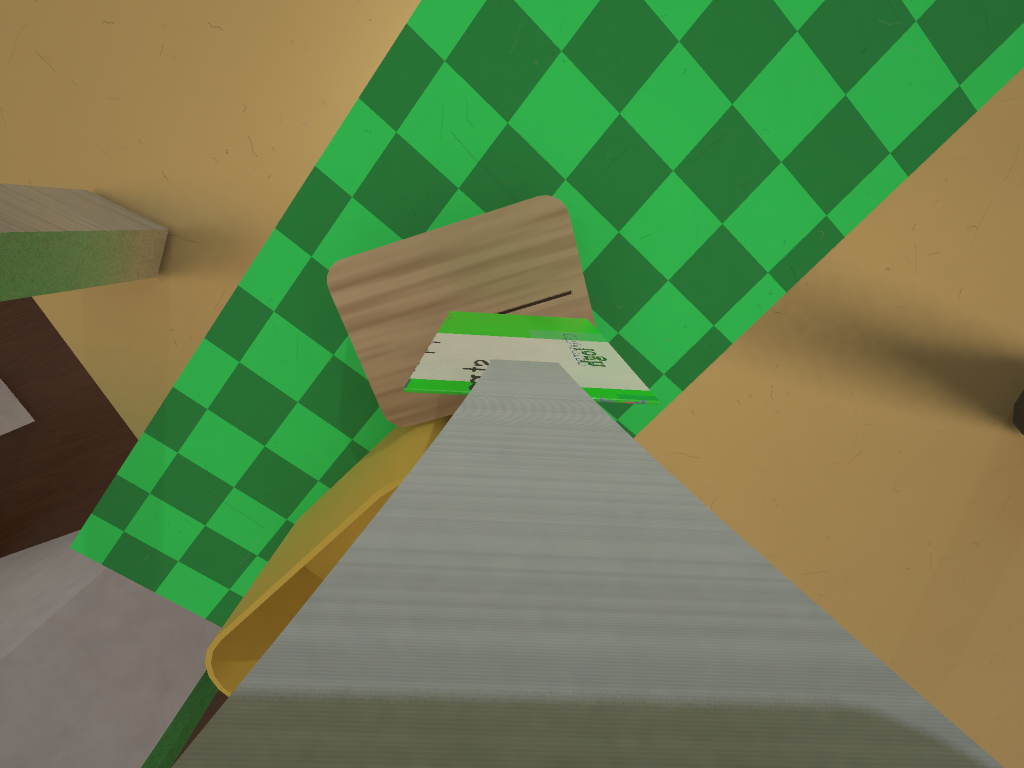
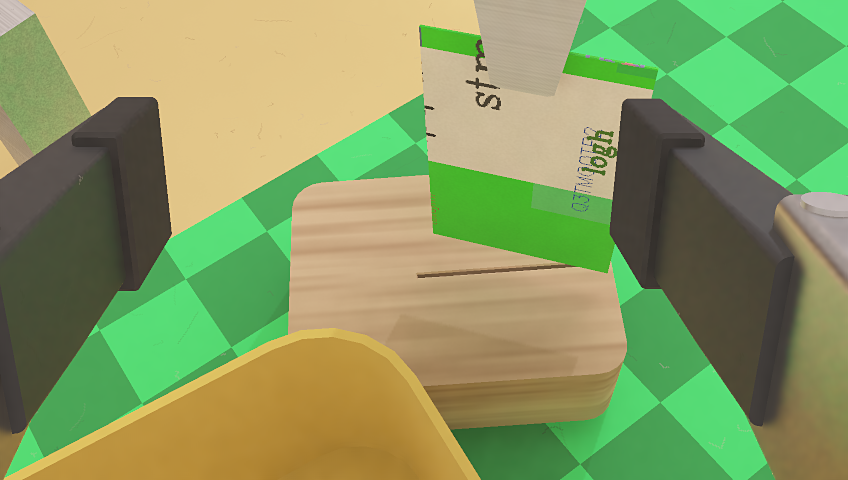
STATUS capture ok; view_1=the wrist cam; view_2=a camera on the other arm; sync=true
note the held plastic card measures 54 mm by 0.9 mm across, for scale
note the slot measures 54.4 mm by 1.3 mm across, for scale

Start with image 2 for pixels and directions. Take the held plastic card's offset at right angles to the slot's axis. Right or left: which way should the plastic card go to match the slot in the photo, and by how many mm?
Left, 4.3 mm

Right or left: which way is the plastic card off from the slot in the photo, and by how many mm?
Right, 4.3 mm

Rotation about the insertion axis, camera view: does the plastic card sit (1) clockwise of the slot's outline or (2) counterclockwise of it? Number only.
1
